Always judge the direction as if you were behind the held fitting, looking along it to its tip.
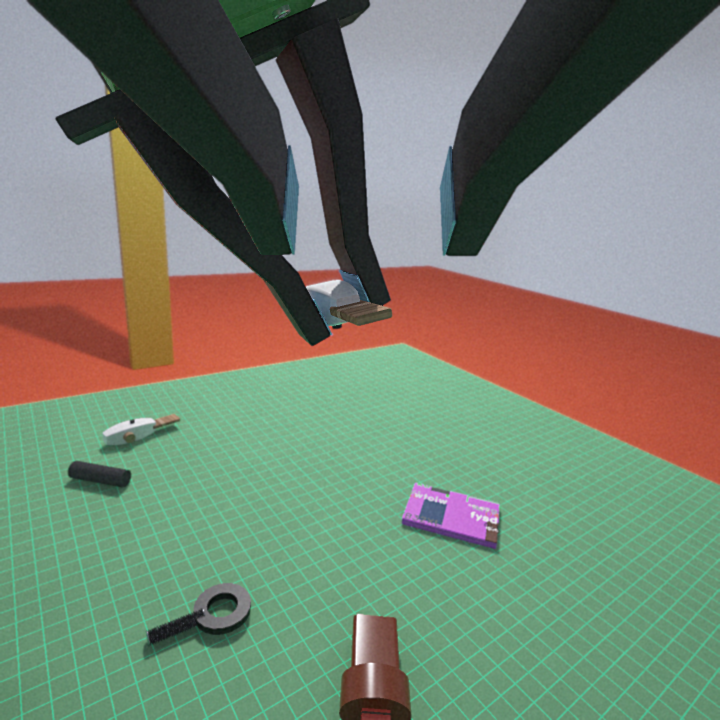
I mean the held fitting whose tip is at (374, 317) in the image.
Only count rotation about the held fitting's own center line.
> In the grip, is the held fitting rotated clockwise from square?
no
